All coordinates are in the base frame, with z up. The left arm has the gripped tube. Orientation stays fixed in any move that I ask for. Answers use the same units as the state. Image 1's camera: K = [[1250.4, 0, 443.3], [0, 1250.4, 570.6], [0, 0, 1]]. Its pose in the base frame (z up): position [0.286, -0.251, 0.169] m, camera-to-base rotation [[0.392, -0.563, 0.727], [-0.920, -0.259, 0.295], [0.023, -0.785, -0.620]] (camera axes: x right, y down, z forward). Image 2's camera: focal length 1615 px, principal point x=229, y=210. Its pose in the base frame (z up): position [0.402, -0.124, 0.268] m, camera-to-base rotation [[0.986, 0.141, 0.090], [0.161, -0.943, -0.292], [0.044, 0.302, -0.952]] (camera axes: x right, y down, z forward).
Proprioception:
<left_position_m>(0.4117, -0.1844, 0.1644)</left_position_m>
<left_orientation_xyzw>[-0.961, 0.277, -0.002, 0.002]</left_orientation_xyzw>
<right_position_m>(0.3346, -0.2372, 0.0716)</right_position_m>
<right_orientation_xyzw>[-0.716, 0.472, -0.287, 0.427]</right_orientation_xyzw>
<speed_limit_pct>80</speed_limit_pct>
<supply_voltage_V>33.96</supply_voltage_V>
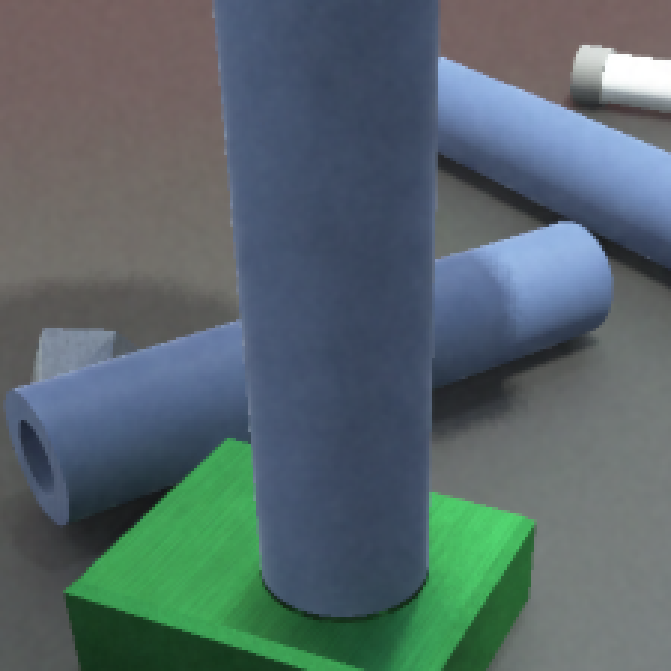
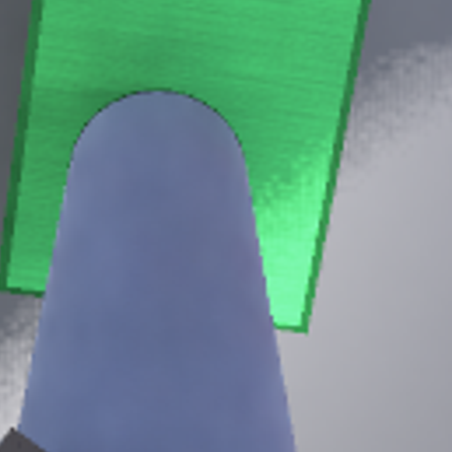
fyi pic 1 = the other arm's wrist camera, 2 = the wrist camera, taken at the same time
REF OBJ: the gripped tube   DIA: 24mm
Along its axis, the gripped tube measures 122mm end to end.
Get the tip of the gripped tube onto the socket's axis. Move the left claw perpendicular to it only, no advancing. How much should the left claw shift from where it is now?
(0.0000, 0.0000, 0.0000)
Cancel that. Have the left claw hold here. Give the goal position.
(0.4117, -0.1844, 0.1644)
